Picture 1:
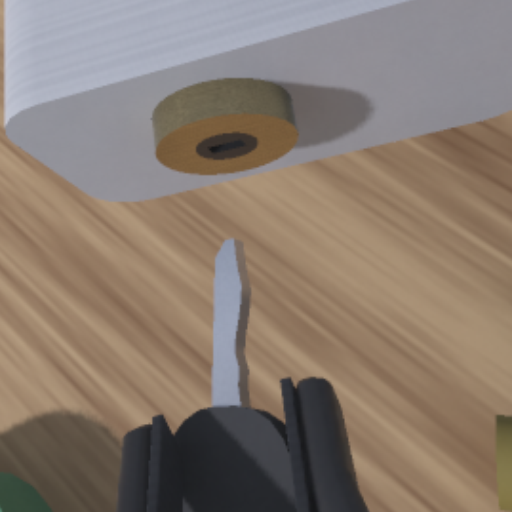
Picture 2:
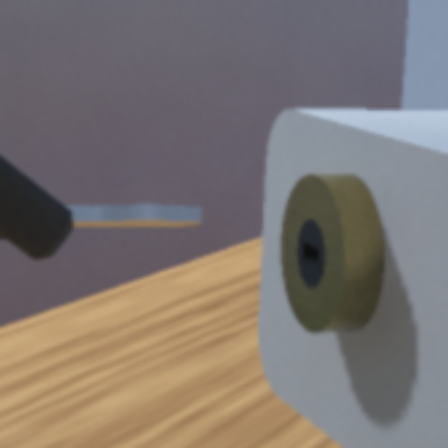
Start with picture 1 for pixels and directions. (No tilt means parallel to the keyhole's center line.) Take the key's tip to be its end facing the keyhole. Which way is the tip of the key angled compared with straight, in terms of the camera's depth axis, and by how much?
Toward the camera, 3.1°
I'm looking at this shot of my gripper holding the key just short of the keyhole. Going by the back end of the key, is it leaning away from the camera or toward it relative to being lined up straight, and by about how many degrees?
Away from the camera, 3.1°
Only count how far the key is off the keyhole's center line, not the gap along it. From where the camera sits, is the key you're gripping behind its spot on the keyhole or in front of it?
In front
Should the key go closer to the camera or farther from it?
Farther
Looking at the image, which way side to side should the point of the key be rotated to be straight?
Left
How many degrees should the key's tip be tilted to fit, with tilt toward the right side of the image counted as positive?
-8.7°
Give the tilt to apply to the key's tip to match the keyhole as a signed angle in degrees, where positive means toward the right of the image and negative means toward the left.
-8.7°
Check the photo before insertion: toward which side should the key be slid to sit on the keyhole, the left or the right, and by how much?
The right, 1 mm
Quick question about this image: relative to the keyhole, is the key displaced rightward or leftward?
It's displaced leftward.
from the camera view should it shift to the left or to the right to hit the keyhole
to the right
